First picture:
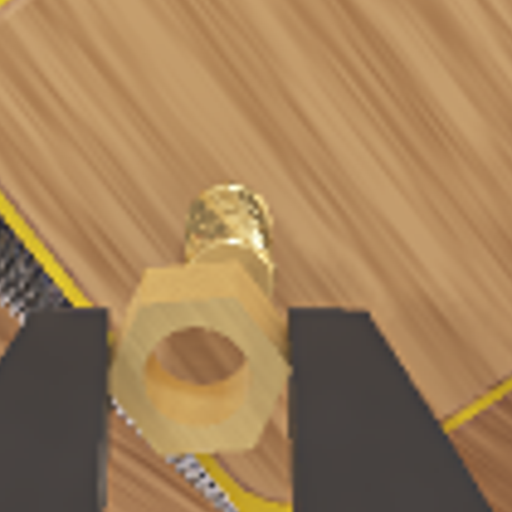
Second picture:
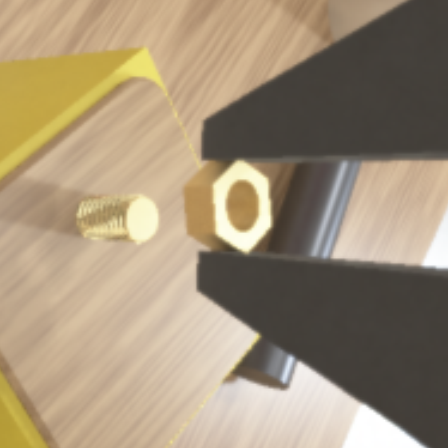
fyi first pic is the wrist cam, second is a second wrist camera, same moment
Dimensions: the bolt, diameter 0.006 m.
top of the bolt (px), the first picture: (229, 282)
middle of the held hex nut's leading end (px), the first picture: (201, 337)
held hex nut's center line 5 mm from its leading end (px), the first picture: (197, 376)
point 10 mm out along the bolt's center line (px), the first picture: (232, 354)
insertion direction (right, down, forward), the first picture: [0.00, -0.18, 0.98]
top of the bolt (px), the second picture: (142, 219)
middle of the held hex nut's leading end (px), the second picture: (210, 206)
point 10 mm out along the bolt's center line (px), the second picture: (200, 222)
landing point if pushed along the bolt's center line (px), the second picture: (150, 204)
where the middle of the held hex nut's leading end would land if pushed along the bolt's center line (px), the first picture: (201, 263)

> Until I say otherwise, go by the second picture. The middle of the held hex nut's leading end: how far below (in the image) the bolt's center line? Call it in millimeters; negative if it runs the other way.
-1.9

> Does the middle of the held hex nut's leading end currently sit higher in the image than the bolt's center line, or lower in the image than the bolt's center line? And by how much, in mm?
higher, 1.9 mm

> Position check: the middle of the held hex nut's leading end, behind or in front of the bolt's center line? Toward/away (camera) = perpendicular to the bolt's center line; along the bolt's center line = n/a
behind
